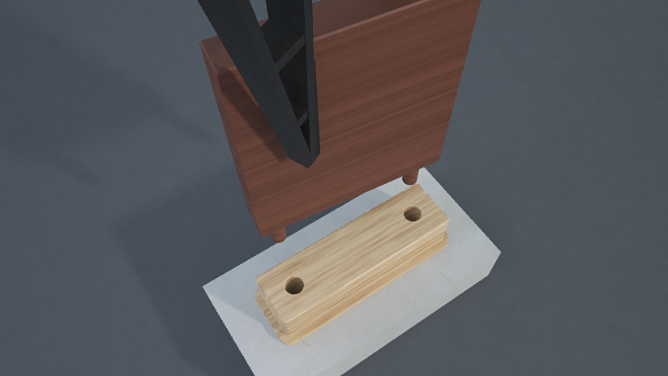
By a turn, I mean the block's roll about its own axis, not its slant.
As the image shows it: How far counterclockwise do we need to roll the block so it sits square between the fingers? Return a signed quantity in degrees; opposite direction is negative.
30
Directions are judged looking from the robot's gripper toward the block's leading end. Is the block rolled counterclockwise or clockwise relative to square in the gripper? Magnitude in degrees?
clockwise, 30°
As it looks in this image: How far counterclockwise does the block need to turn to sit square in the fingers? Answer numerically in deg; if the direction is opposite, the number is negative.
30
